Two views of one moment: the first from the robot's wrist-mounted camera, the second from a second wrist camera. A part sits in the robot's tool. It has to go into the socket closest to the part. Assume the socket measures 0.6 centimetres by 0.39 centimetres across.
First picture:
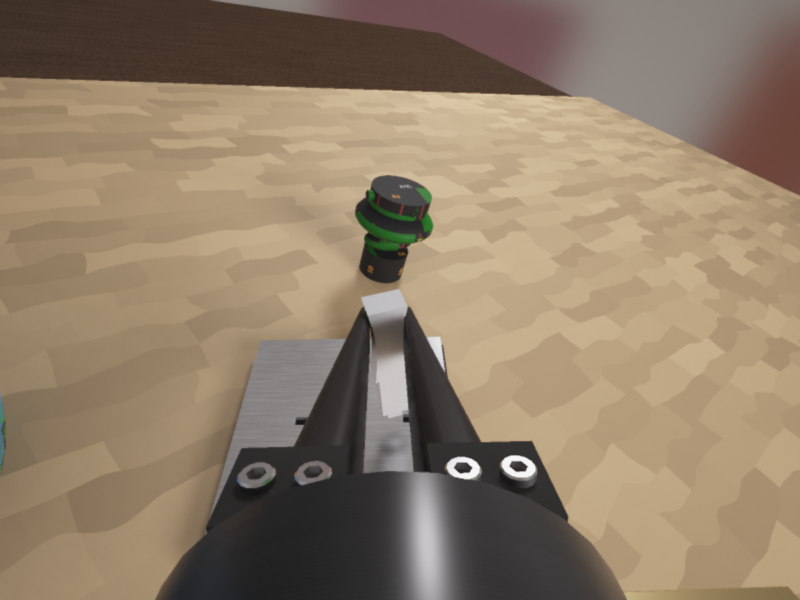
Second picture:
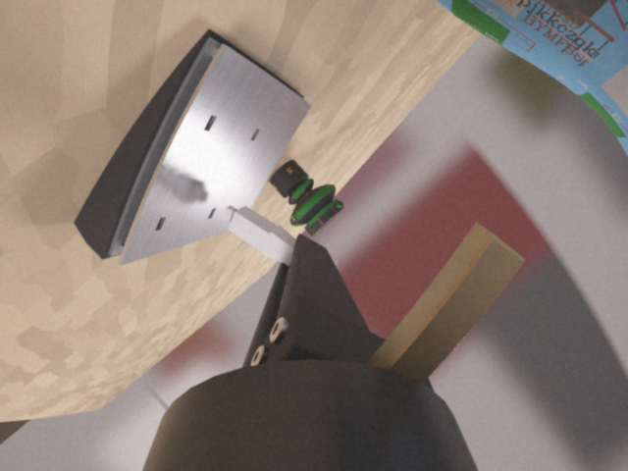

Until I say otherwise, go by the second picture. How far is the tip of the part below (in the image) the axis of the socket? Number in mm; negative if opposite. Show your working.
Leading end at [226, 210], socket at [212, 213]
Gap along the axis ≈ 7.4 mm
Pushed straight in, it lands at [215, 202]
Its miss has a component of 10.5 px up in the image
Scale that way ≈ 2.06 px/mm
Offset = 10.5 / 2.06 = 5.1 mm
Final answer: -5.1
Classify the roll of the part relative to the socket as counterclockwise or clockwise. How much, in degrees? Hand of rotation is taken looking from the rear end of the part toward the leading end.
counterclockwise, 15 degrees
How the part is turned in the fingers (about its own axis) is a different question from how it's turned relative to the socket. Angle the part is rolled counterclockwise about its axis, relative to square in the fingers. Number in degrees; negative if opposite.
15
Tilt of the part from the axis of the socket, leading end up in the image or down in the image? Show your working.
Leading end at [226, 210]
30 mm back along its center line: [278, 244]
If it were straight, that would be at [277, 247]
The difference has a component of 3.6 px up in the image
At about 2.21 px/mm, that's 3.6 / 2.21 = 1.6 mm
Its rear end leans asin(1.6 / 30) = 3° that way, so its leading end points down in the image
Final answer: down
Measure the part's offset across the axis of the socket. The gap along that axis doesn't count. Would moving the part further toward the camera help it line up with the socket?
No
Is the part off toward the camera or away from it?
toward
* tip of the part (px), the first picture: [394, 413]
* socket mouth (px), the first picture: [410, 418]
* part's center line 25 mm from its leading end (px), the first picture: [390, 369]
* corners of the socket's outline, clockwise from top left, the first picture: [402, 414], [417, 414], [418, 421], [403, 422]
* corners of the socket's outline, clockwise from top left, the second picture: [212, 208], [216, 207], [211, 217], [207, 218]
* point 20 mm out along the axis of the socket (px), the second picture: [243, 236]
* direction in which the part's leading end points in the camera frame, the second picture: [-0.84, -0.52, 0.13]
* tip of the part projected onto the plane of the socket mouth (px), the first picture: [394, 424]
